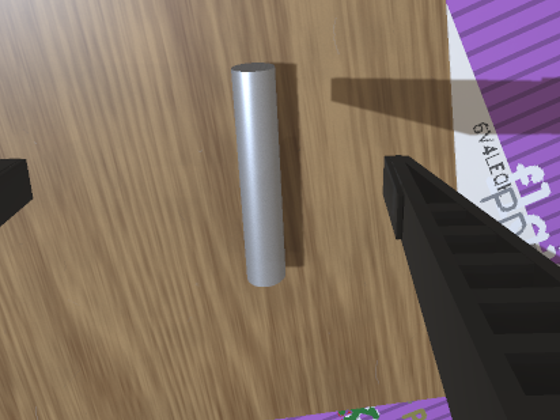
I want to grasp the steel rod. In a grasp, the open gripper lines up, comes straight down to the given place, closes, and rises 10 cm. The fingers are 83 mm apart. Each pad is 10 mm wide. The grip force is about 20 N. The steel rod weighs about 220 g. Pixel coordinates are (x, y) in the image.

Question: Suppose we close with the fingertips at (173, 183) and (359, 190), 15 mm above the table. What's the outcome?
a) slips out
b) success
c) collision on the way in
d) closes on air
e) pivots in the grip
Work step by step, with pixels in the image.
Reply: Way in: clear.
The fingers overlap it by 4 mm from their tips.
They meet a corner or a slope.
That's too steep for friction to hold.
Answer: a
